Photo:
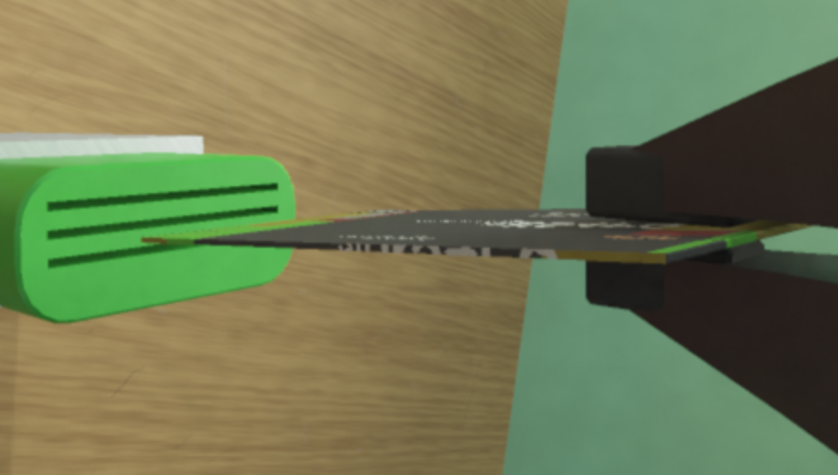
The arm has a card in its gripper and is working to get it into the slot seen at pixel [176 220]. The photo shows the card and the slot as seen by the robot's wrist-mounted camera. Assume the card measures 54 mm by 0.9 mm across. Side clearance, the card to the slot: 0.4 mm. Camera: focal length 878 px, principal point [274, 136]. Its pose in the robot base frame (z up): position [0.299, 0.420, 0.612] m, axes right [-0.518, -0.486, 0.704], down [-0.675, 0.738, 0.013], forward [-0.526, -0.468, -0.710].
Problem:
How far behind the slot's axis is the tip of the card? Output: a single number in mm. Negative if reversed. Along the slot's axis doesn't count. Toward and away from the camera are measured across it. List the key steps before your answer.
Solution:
Tip at [268, 224], slot at [176, 220]
Gap along the axis ≈ 17.7 mm
Pushed straight in, it lands at [204, 217]
Its miss has a component of 27.8 px away from the viewer
Scale that way ≈ 4.01 px/mm
Offset = 27.8 / 4.01 = 6.9 mm
Answer: +6.9
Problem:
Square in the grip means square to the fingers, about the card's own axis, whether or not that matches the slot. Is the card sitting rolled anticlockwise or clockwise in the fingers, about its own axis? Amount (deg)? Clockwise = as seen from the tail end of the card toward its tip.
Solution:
0 degrees
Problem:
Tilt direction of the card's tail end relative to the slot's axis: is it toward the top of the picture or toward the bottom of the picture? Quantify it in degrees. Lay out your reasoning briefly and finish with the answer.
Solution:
Tip at [268, 224]
50 mm back along its center line: [501, 226]
If it were straight, that would be at [517, 255]
The difference has a component of 25.6 px toward the top of the picture
At about 7.24 px/mm, that's 25.6 / 7.24 = 3.5 mm
Its tail end leans asin(3.5 / 50) = 4° that way, so its tip points toward the bottom of the picture
Answer: 4 degrees up
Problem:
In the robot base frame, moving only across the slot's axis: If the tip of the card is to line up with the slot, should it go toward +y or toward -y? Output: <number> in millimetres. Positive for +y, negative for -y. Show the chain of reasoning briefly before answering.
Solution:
Move toward the bottom of the picture ≈ 1.4 mm, along [-0.55, 0.84, 0.00]
Move away from the viewer ≈ -6.9 mm, along [-0.84, -0.55, 0.00]
y: 1.4 × 0.84 + -6.9 × -0.55 = 5.0 mm
Answer: +5.0
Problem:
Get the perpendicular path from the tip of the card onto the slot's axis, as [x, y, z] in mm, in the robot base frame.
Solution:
[5.1, 4.9, 0.0]
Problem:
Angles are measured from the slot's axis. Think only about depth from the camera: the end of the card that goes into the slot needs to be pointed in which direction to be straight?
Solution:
Toward the camera
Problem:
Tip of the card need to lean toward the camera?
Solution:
Yes
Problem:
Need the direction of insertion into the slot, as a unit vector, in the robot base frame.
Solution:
[0.00, 0.00, -1.00]
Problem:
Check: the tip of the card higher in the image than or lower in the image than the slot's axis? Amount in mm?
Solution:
1.4 mm higher
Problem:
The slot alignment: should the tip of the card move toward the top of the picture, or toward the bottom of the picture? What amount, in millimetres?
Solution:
1.4 mm down
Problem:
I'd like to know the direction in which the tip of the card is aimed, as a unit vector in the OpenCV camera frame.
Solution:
[-0.65, 0.07, 0.76]
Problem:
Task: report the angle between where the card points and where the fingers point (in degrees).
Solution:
6
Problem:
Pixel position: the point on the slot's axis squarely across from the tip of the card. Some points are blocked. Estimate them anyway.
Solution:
[239, 229]
